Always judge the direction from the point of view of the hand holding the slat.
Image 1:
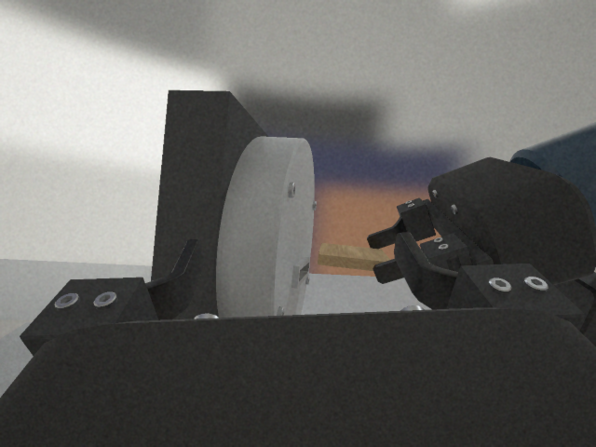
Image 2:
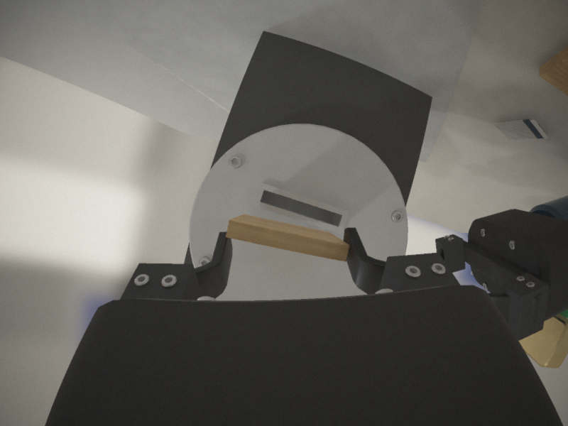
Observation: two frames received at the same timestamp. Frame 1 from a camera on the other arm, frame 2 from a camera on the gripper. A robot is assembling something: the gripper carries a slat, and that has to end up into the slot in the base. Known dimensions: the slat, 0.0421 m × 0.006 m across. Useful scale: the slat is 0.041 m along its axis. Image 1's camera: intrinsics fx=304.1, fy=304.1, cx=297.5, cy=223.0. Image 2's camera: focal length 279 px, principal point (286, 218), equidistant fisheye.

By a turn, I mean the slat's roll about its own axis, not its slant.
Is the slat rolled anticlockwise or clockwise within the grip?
clockwise
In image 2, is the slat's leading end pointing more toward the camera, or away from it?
away
